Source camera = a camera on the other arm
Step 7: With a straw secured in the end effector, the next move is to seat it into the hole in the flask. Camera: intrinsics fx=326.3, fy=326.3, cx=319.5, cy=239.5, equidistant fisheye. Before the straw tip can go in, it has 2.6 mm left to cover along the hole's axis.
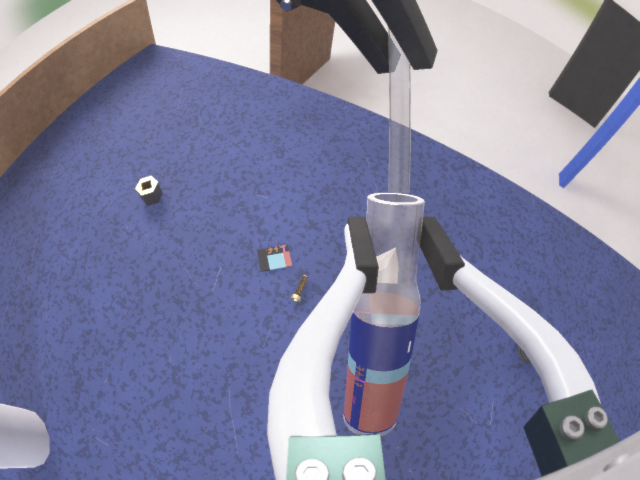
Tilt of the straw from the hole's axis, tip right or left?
right
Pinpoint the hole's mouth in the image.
(396, 197)
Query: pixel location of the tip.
(398, 191)
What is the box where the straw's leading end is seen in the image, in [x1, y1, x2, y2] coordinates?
[388, 190, 409, 193]
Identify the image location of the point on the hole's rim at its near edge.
(395, 202)
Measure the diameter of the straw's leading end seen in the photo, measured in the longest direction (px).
21 px
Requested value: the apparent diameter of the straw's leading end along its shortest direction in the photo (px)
3 px
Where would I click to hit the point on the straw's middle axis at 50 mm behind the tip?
(399, 62)
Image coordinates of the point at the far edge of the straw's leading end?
(398, 190)
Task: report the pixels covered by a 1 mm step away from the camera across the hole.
0.5
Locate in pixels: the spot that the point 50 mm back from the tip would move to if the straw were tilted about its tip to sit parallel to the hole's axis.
(403, 61)
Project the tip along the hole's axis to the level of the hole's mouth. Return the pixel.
(398, 198)
